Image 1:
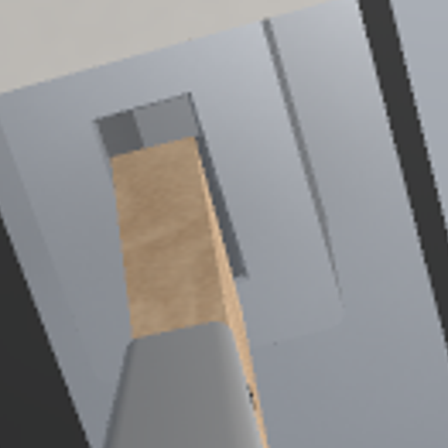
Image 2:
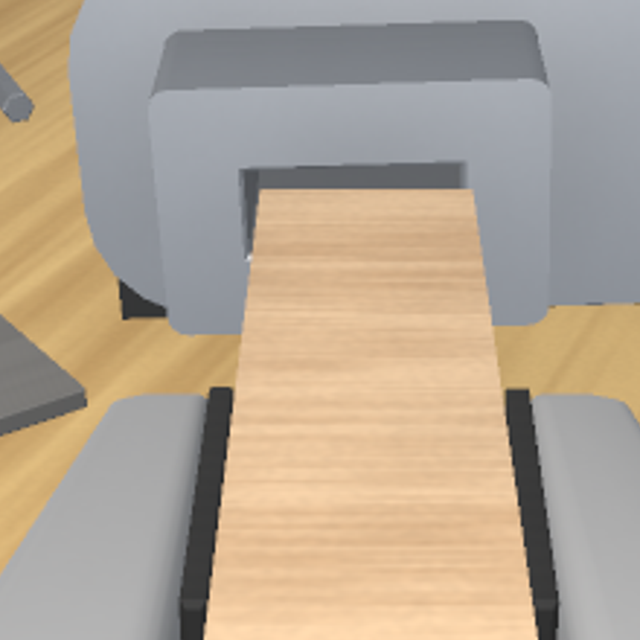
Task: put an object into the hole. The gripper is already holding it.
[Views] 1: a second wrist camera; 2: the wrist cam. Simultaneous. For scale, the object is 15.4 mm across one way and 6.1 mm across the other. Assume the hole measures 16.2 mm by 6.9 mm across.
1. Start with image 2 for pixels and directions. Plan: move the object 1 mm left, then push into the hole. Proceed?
No. Twist the object 2.0 degrees counterclockwise, as seen from its rear end. Then make that move, and slide it straight in.
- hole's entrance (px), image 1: (171, 202)
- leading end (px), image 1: (177, 233)
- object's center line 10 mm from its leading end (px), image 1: (189, 309)
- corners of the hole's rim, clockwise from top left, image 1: (95, 123), (187, 97), (244, 277), (157, 300)
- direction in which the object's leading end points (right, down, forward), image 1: [-0.06, -0.58, 0.81]
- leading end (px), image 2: (366, 227)
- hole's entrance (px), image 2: (353, 211)
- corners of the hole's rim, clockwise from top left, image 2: (242, 172), (461, 165), (462, 250), (248, 256)
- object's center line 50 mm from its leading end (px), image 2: (370, 614)
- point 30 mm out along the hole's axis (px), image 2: (351, 413)
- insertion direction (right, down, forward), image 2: [-0.01, -0.49, 0.87]
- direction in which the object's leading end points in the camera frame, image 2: [-0.01, -0.46, 0.89]
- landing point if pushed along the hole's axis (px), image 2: (366, 211)
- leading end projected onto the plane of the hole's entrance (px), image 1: (175, 212)
